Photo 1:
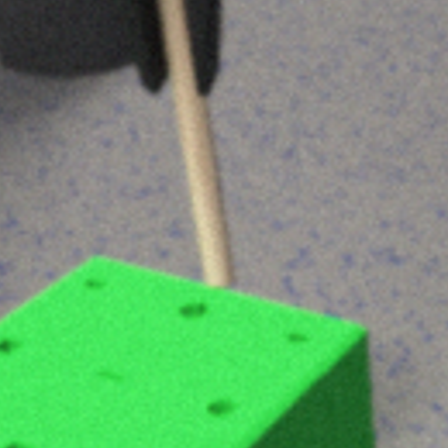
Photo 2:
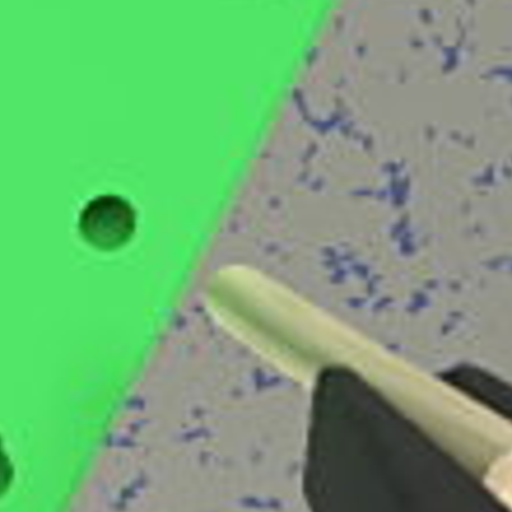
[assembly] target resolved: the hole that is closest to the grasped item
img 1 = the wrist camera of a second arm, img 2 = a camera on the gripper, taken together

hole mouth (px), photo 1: (221, 407)
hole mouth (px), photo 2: (107, 222)
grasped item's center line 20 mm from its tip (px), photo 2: (330, 358)
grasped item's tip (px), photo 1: (221, 284)
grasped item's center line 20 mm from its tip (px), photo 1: (200, 155)
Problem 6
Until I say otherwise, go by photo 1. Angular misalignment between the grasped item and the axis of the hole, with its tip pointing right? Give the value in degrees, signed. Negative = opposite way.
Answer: 1
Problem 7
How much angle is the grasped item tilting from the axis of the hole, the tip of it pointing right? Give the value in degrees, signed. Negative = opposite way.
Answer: 1
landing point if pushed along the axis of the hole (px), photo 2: (143, 214)
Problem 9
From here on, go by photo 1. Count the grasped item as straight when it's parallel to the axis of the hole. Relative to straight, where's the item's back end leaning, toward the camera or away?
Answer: It's leaning away from the camera.
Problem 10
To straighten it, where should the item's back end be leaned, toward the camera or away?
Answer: It should be leaned toward the camera.
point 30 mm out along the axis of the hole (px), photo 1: (194, 242)
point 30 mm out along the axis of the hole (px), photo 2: (226, 337)
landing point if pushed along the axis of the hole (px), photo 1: (239, 405)
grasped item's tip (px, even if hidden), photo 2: (233, 294)
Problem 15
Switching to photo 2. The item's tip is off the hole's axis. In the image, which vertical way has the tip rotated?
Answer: Down
